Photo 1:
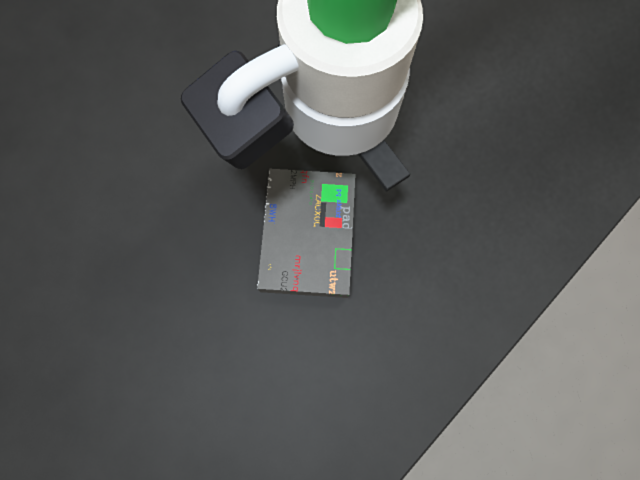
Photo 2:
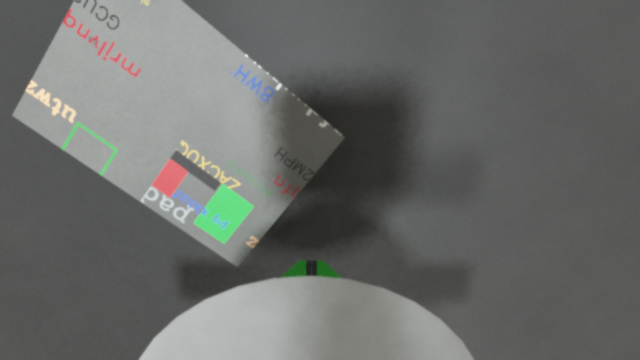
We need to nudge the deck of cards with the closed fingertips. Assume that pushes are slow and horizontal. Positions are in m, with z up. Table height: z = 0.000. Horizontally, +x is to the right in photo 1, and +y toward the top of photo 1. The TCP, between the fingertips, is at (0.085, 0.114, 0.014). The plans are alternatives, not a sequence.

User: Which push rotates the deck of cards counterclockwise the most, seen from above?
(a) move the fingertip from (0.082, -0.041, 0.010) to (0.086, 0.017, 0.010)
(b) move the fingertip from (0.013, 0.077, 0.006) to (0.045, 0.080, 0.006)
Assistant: (a)
